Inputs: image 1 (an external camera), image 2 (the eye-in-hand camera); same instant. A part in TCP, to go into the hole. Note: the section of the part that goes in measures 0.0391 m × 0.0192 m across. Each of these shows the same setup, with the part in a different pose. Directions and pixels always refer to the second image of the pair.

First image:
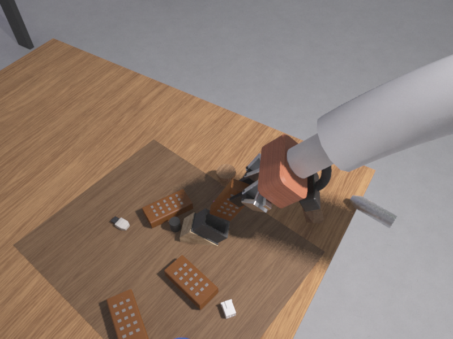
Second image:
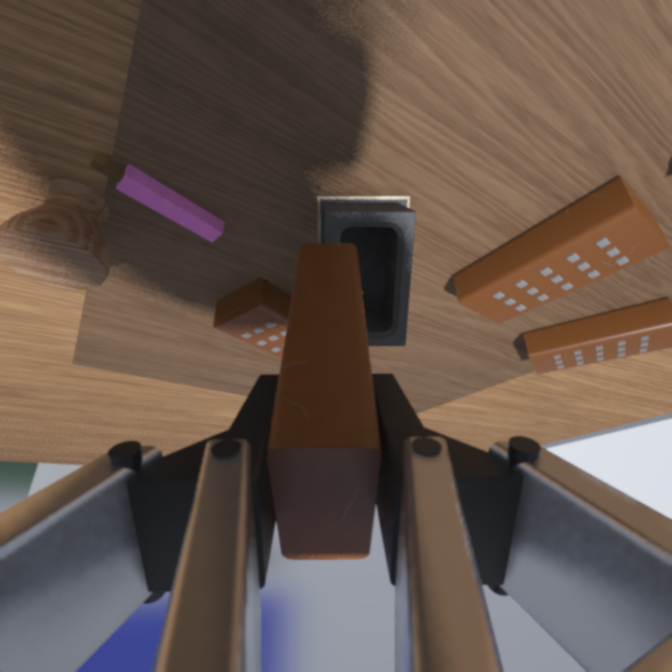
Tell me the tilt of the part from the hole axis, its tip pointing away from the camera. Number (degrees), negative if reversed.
-13.5
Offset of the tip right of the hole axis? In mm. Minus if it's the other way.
-15.0
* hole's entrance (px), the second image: (368, 283)
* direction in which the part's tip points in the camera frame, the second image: [-0.01, -0.60, 0.80]

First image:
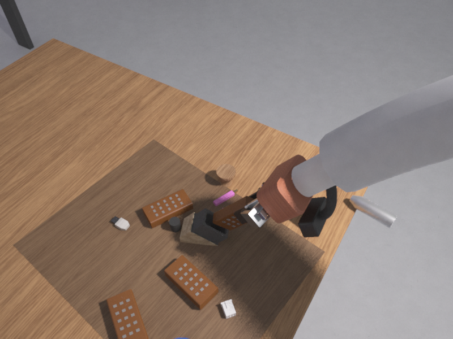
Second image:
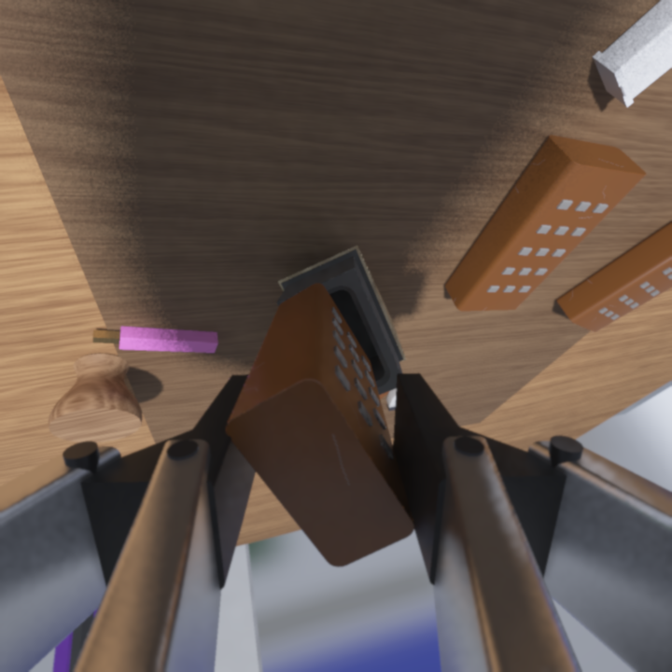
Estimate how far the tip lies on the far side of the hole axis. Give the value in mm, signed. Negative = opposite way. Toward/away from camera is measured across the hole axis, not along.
-4.7
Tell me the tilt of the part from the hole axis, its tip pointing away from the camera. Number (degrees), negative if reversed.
1.7
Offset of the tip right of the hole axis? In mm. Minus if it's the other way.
-7.1
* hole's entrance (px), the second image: (343, 345)
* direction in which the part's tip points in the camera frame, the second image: [-0.02, -0.32, 0.95]

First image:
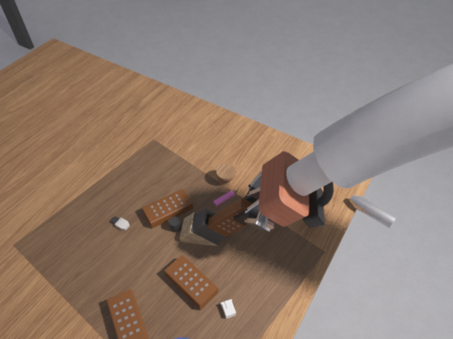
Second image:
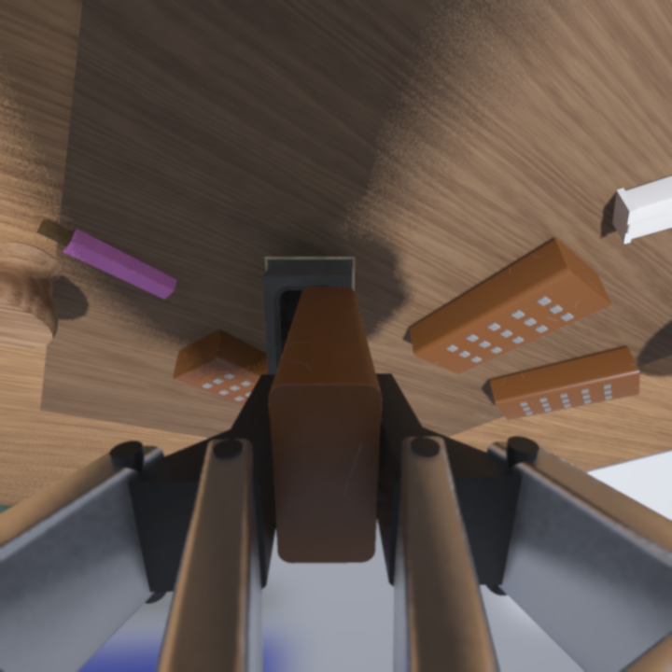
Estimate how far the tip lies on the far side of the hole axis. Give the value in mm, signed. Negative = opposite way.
-3.4
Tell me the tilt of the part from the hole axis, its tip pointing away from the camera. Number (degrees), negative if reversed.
-0.2
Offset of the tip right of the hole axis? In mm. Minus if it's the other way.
7.4
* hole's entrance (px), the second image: (308, 344)
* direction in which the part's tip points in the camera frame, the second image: [-0.01, -0.32, 0.95]

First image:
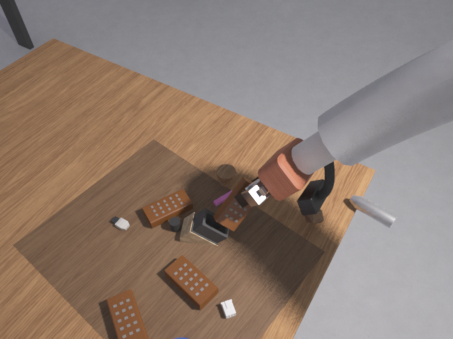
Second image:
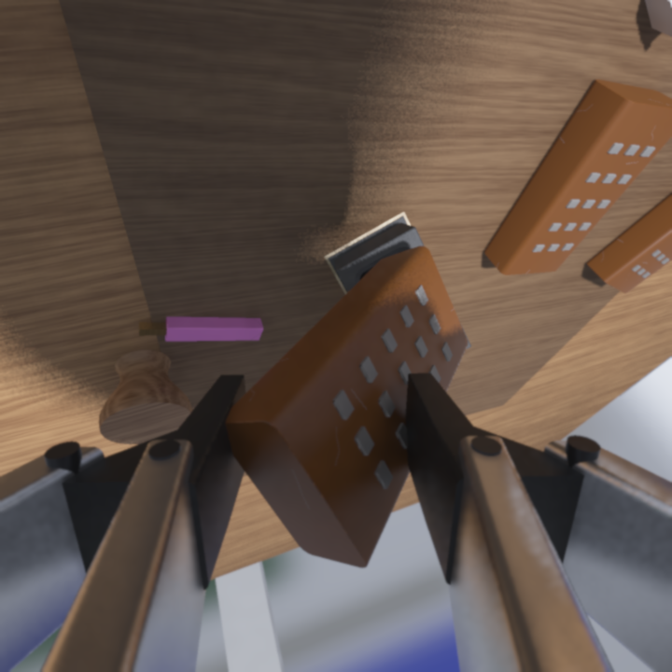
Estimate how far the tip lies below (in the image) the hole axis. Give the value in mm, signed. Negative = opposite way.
-6.1
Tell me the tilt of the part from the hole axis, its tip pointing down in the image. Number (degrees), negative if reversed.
-16.0
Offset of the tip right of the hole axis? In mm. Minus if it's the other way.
2.7
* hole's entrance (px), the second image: (406, 310)
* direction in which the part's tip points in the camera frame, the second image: [0.48, -0.53, 0.70]

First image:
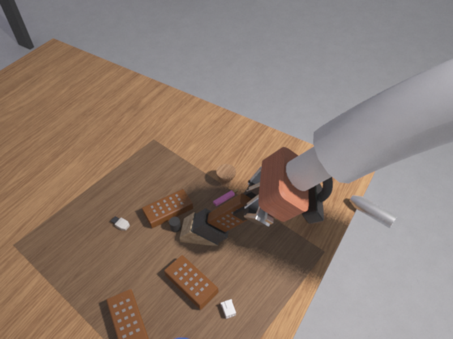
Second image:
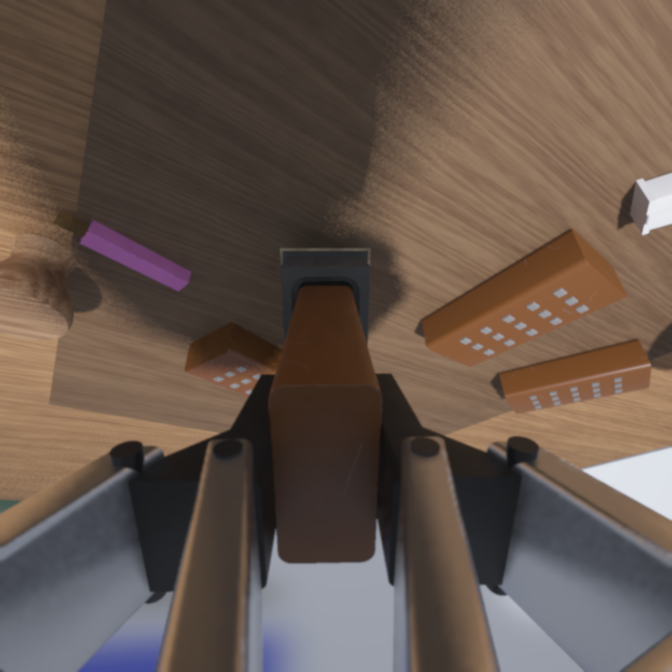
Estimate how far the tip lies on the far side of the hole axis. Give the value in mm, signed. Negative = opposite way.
0.0
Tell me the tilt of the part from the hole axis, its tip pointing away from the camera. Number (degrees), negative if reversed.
0.0
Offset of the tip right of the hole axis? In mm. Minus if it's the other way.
0.0
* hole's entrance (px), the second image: (325, 335)
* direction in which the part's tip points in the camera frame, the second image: [-0.02, -0.32, 0.95]

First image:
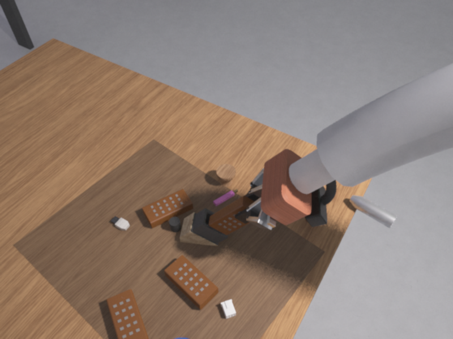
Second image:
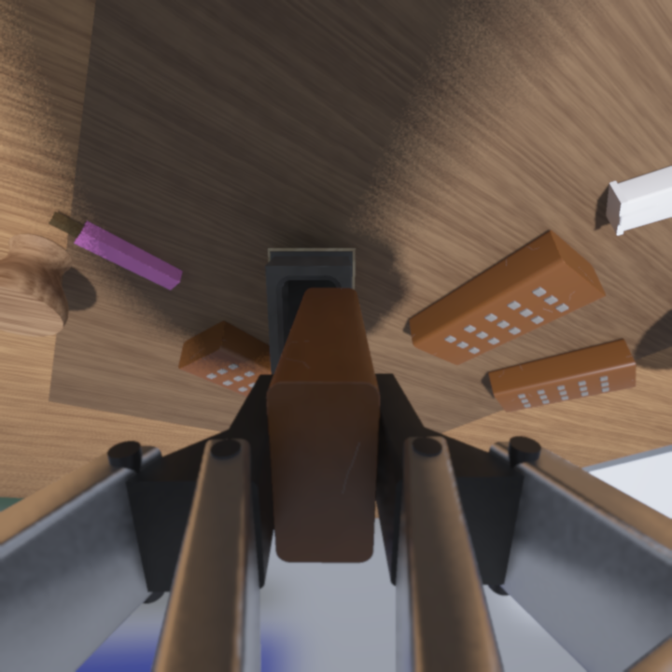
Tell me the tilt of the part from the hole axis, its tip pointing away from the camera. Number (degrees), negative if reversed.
0.5
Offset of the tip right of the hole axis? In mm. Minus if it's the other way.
8.3
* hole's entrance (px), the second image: (309, 332)
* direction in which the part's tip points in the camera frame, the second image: [0.00, -0.31, 0.95]
